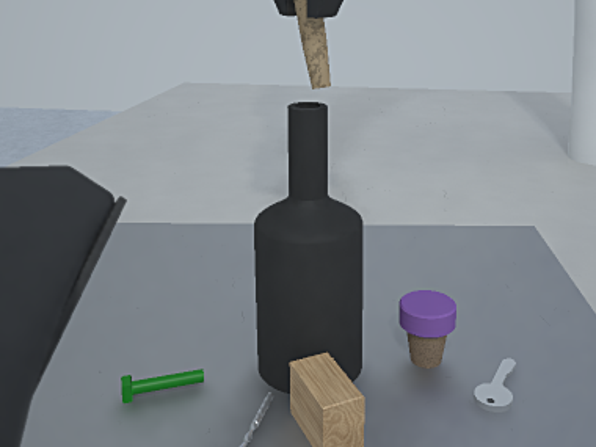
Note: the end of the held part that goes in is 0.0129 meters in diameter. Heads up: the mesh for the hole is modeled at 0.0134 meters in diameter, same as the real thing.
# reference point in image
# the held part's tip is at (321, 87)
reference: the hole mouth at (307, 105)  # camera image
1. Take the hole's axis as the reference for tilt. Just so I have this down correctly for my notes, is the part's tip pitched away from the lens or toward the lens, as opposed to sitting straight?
Toward
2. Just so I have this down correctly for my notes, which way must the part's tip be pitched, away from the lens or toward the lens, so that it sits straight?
Away
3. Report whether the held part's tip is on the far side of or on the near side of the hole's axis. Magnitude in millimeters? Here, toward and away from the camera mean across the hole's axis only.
Hard to tell from this view: somewhere between 6 mm to the near side and 11 mm to the far side. I'd look again from closer, or from another side.
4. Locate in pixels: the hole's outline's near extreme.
(307, 108)
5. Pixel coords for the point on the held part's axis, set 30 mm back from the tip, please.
(312, 29)
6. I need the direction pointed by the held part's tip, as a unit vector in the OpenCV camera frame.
[0.16, 0.98, 0.09]
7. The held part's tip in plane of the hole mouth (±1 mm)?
no
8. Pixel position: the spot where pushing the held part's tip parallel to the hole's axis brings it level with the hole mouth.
(321, 102)
